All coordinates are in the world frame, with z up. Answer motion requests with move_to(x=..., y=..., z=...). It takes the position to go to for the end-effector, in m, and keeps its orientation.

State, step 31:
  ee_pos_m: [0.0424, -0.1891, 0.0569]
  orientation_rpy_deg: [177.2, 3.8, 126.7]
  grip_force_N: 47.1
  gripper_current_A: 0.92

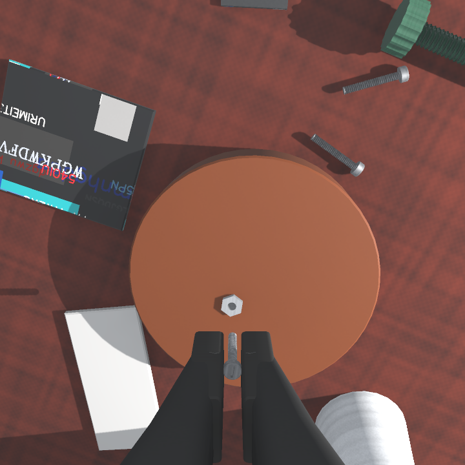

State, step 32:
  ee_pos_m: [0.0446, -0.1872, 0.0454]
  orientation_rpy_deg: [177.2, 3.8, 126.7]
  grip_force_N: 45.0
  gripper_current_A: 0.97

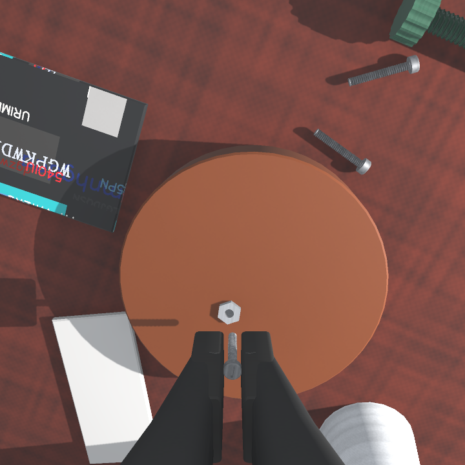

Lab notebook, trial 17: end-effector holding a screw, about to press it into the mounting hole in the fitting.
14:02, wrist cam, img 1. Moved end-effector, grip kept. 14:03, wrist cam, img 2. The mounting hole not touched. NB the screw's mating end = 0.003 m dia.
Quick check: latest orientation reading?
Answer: [177.2, 3.8, 126.7]

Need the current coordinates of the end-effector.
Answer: [0.0446, -0.1872, 0.0454]
